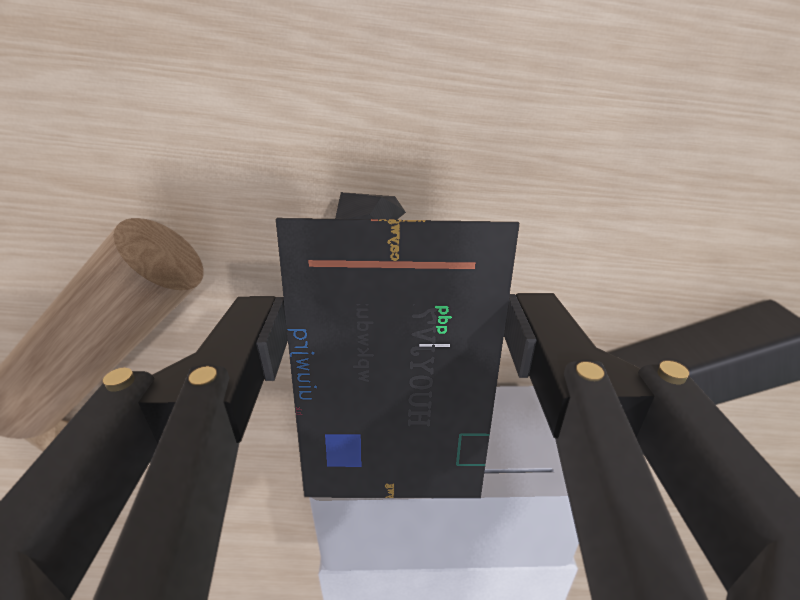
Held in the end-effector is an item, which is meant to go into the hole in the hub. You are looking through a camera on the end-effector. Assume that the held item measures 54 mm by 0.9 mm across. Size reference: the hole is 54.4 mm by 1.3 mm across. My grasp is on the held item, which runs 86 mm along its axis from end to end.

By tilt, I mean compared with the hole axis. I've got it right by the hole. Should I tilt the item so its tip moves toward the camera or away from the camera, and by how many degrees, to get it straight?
Tip away from the camera, 7°

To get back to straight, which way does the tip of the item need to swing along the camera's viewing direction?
Away from the camera

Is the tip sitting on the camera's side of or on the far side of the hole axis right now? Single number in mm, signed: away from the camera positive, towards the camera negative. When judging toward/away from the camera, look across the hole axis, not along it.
-12.5

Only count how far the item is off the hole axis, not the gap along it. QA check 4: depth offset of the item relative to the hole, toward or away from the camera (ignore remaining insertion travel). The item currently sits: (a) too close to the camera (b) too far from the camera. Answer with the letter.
a

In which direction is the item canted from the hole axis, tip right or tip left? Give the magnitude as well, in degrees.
1° left
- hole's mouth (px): (470, 471)
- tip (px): (392, 497)
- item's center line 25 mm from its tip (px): (393, 433)
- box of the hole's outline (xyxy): [389, 468, 550, 474]
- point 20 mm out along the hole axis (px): (475, 429)

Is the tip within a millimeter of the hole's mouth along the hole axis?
yes
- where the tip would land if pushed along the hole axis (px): (392, 499)
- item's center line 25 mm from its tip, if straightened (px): (391, 441)
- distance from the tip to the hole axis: 27.0 mm
